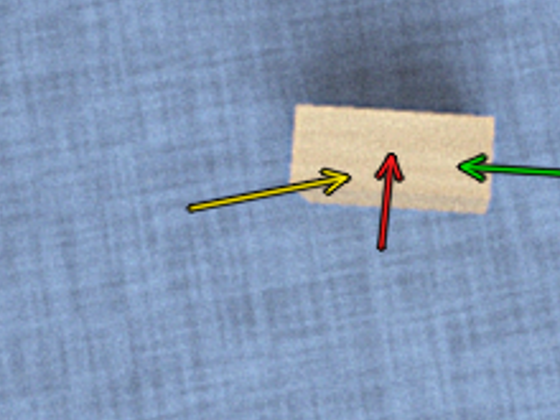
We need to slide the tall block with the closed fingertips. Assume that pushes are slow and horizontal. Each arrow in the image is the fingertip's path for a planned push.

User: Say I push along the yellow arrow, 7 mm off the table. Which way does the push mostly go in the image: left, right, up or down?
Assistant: right

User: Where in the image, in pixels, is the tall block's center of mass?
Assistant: (396, 162)

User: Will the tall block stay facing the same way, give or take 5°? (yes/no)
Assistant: yes
